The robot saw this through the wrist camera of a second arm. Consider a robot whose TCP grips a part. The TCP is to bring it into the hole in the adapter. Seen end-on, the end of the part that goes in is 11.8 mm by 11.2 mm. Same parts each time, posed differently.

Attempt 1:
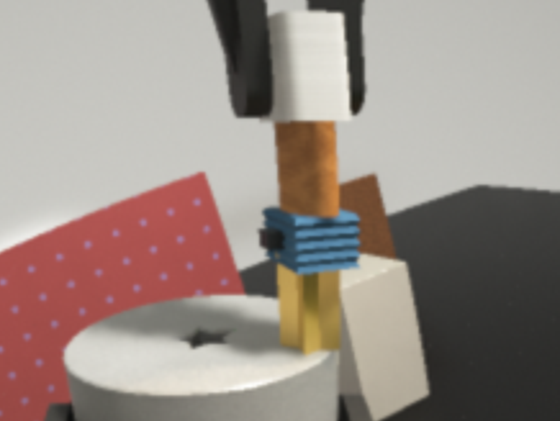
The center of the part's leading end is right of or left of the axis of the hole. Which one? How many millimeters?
Right, 21.4 mm

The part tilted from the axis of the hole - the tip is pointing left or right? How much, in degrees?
0°
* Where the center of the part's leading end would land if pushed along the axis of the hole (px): (312, 345)

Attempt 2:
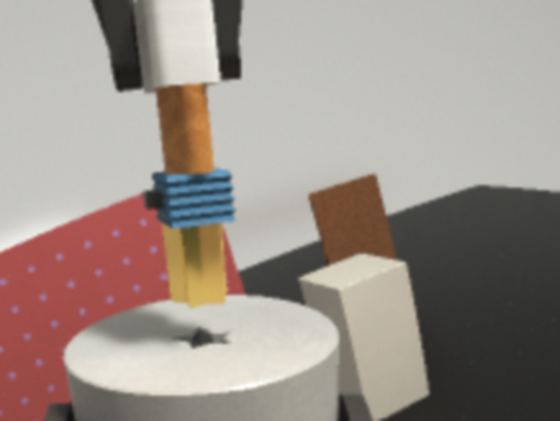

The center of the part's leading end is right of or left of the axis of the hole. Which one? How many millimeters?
0.0 mm

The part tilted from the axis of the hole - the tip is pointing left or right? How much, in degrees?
0°
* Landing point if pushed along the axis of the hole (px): (205, 337)

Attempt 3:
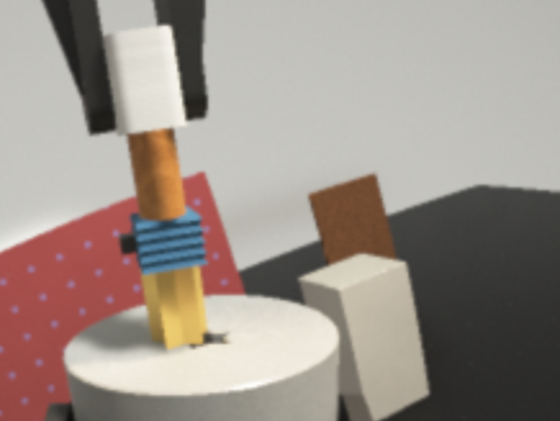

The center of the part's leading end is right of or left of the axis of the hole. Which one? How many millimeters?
Left, 4.8 mm

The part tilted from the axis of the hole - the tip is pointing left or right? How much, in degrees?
Right, 2°
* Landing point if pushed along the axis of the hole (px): (181, 341)
